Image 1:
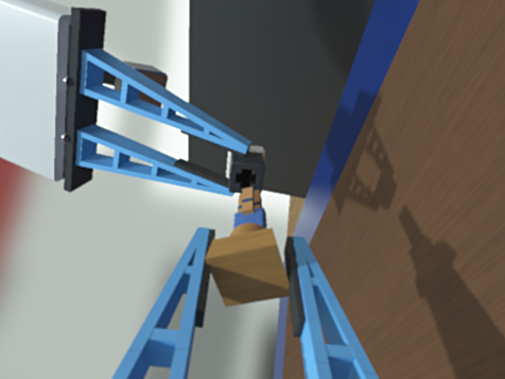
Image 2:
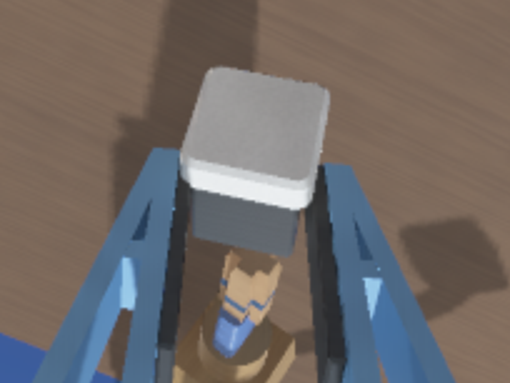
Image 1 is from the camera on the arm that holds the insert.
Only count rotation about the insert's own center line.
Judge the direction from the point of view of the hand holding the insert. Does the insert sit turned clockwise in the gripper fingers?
no
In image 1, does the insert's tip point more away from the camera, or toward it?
away
